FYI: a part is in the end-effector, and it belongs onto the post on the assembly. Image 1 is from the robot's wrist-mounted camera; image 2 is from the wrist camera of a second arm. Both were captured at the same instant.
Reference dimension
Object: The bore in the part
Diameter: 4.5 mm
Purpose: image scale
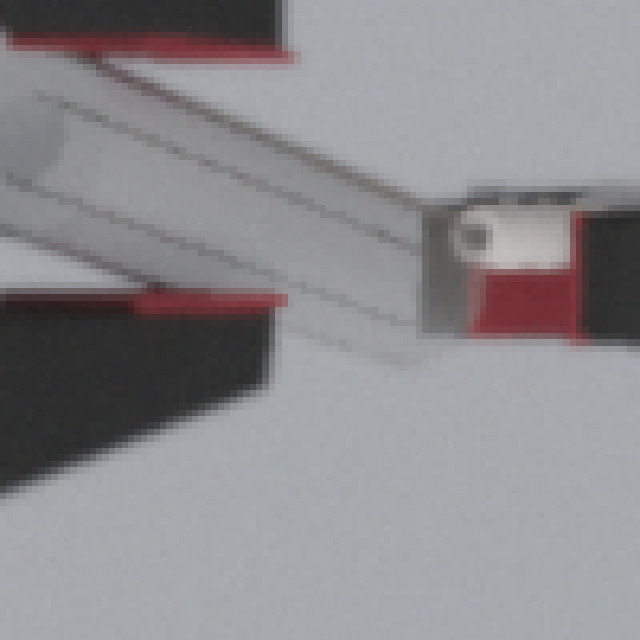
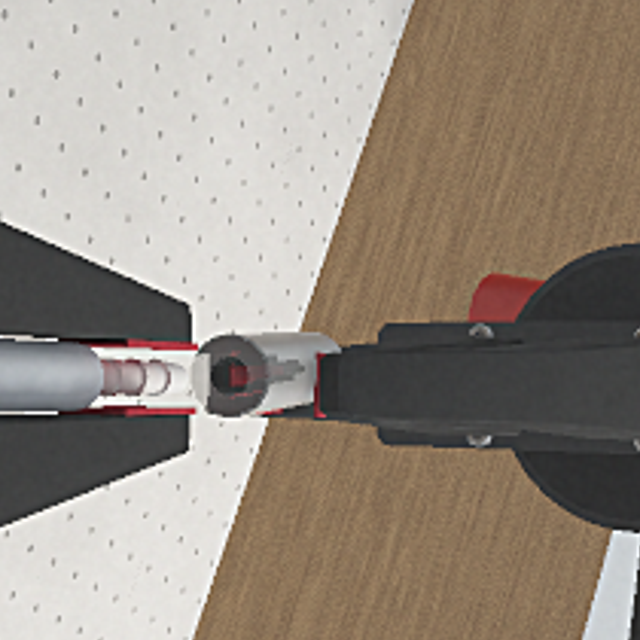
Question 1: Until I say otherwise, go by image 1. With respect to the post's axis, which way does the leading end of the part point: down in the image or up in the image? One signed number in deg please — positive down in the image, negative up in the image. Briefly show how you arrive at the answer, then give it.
Leading end at [413, 287]
30 mm back along its center line: [117, 172]
If it were straight, that would be at [127, 296]
The difference has a component of 124.4 px up in the image
At about 20.46 px/mm, that's 124.4 / 20.46 = 6.1 mm
Its back end leans asin(6.1 / 30) = 12° that way, so its leading end points down in the image
So: 12
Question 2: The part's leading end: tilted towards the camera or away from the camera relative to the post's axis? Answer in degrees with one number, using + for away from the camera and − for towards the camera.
-2
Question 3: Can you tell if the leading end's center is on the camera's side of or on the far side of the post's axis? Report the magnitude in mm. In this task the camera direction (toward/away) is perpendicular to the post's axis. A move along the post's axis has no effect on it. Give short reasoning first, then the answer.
Image 1: leading end at [413, 287], post at [475, 235]
Image 2: leading end at [229, 376], post at [175, 378]
Let g be the gap along the axis, d the offset away from image 1's camera, and s the offset downward in image 1
s ≈ 2.9 mm
In image 1 it looks 3.5 mm out along the axis: 0.45 g + 0.89 d - 0.01 s = 3.5
In image 2 it looks -0.4 mm across the axis (down is positive): -1.0 d + 0.06 s = -0.4
Solving: g = 6.7 mm, d = 0.6 mm
So: 0.6 mm to the far side
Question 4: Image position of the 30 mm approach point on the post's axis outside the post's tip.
[209, 236]
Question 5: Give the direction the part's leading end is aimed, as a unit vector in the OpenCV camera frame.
[0.44, 0.21, 0.87]
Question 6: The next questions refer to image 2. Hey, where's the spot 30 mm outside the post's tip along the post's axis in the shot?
[296, 380]
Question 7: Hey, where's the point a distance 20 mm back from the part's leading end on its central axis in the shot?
[276, 370]
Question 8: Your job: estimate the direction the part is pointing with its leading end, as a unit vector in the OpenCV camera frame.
[-0.24, 0.04, -0.97]
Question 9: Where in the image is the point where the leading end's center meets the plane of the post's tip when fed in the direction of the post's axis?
[199, 375]
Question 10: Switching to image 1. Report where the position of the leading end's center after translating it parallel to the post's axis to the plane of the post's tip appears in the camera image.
[468, 285]
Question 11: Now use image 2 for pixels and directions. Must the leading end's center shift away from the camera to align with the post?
yes
